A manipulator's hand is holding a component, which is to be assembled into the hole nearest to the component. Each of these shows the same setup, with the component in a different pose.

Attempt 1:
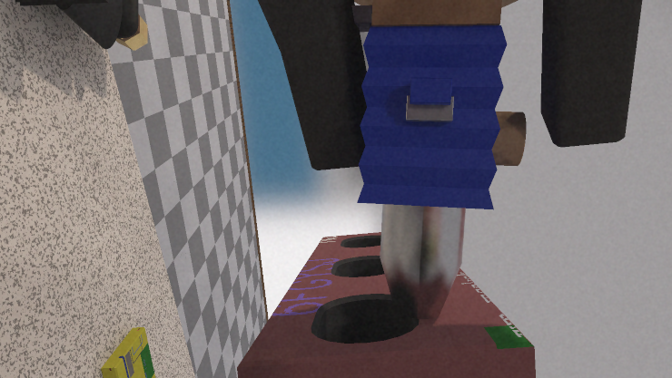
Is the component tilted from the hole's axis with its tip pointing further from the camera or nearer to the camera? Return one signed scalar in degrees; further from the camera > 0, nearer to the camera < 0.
0
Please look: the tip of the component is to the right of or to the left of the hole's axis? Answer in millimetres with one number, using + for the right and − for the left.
9
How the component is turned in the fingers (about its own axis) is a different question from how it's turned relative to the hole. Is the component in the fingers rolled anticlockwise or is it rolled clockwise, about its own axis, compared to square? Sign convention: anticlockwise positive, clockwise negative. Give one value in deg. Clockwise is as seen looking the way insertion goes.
6
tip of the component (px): (417, 307)
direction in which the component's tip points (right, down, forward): [-0.04, 0.99, 0.13]

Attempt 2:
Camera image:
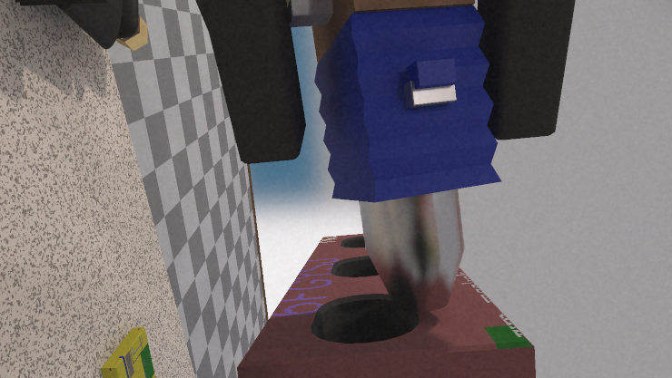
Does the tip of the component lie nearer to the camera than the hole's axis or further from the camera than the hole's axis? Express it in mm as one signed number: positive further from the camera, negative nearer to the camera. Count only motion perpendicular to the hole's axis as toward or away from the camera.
-2
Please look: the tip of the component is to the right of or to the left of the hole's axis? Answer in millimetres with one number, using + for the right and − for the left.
9
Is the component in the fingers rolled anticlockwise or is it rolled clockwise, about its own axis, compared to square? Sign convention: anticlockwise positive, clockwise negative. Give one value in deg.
17
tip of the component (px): (418, 300)
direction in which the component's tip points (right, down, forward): [0.14, 0.98, 0.12]
